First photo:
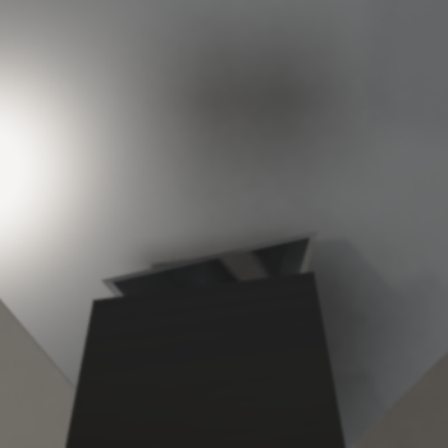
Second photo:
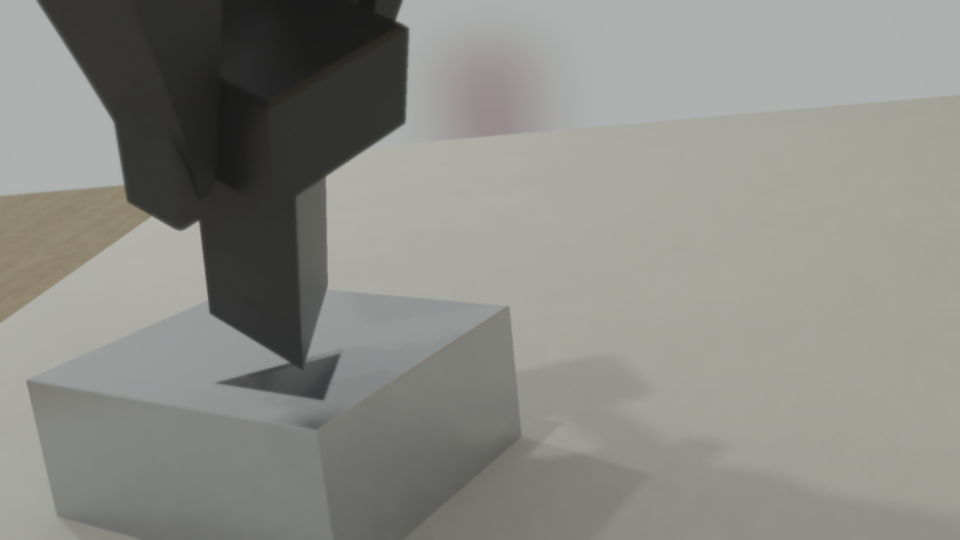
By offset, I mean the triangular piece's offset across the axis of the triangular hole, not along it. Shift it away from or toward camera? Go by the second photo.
Toward

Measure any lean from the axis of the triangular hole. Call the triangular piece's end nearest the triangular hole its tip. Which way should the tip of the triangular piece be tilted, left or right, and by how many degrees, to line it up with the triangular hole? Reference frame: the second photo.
Right, 4 degrees

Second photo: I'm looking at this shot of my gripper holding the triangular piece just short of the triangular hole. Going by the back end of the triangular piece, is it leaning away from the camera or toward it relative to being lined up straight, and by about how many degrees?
Toward the camera, 26°

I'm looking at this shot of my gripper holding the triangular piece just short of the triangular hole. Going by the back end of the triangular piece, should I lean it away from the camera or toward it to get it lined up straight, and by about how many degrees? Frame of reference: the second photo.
Away from the camera, 26°

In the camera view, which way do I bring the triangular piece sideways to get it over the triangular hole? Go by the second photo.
To the right

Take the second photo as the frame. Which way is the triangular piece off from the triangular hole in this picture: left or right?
left

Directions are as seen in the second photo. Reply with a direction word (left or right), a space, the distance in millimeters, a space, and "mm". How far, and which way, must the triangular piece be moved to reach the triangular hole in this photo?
right 1.3 mm

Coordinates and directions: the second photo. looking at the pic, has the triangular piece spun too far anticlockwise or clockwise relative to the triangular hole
clockwise
